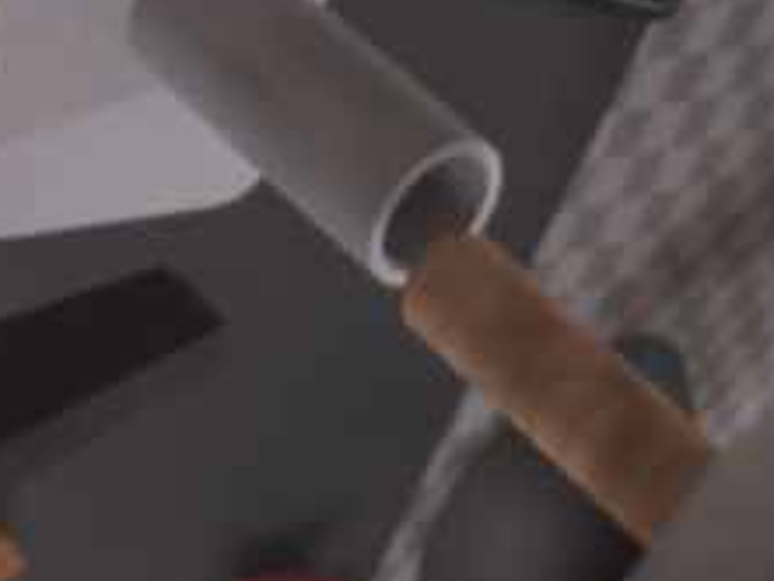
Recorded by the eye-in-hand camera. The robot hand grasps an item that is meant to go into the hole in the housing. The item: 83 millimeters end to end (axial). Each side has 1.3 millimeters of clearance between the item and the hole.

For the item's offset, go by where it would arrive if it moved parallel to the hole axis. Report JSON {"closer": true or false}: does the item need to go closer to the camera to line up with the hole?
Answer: {"closer": false}

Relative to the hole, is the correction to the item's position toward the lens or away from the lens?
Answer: Away from the lens

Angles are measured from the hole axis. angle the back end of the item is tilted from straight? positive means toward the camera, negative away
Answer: +2.4°

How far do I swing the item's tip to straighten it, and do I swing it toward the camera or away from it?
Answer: 2.4°, toward the camera

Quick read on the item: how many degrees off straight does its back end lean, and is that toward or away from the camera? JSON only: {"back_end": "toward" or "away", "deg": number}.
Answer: {"back_end": "toward", "deg": 2.4}

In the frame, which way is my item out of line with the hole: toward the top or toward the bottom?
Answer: bottom

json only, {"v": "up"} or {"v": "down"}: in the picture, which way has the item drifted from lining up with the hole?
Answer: {"v": "down"}

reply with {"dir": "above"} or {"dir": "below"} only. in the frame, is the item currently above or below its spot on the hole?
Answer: {"dir": "below"}
